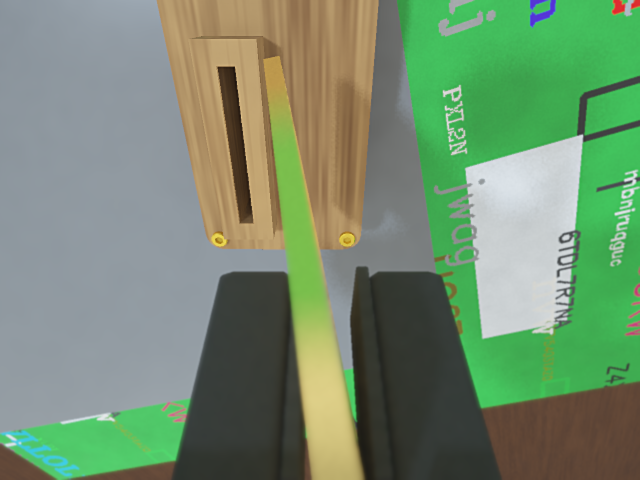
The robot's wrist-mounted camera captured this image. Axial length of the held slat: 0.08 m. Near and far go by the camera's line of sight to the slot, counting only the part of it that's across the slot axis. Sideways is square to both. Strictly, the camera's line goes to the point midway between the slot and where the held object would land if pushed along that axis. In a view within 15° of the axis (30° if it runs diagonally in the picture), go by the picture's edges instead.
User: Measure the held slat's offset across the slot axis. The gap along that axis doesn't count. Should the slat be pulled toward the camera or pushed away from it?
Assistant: pushed
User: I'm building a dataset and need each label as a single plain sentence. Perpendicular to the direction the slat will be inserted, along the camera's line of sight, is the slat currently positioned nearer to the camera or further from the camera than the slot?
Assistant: It is positioned nearer to the camera.
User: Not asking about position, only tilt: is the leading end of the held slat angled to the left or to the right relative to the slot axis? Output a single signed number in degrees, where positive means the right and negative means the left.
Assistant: -15
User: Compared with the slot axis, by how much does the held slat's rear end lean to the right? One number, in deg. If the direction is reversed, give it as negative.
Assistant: 15
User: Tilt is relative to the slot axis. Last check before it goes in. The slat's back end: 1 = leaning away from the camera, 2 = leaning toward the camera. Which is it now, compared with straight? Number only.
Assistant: 1
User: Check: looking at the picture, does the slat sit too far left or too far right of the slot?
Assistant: Too far right
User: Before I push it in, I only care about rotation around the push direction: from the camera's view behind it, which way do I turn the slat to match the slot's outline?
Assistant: Clockwise
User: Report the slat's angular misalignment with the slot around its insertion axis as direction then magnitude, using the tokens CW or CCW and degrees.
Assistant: CCW 9
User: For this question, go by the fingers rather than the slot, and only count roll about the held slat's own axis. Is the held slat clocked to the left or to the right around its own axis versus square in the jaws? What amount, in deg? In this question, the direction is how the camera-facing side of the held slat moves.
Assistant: 7 deg left
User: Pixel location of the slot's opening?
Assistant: (237, 154)
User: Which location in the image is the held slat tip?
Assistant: (293, 152)
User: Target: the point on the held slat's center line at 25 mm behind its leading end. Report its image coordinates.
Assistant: (305, 220)
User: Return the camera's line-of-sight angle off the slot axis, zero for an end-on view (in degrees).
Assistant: 23
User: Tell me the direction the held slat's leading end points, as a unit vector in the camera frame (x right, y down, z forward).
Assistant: [-0.15, -0.75, 0.65]
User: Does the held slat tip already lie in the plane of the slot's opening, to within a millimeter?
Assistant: No
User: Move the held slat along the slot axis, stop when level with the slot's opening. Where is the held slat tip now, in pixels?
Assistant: (296, 133)
